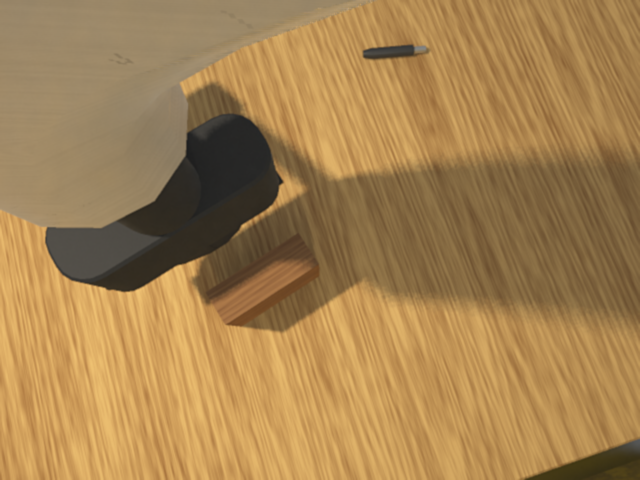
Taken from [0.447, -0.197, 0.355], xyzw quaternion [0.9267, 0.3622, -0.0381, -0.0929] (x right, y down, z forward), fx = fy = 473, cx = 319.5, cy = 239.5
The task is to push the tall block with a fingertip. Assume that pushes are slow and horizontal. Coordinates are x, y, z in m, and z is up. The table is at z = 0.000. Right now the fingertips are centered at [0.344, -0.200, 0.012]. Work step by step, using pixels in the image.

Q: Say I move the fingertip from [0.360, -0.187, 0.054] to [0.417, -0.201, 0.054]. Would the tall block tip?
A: Center of mass: [267, 283]
Path: [233, 232] to [282, 309]
The push is 0.054 m up, and the edge of the base is 0.012 m past the center of mass.
Tipping takes table friction over about 0.2, and most tables have more.
Answer: Yes.
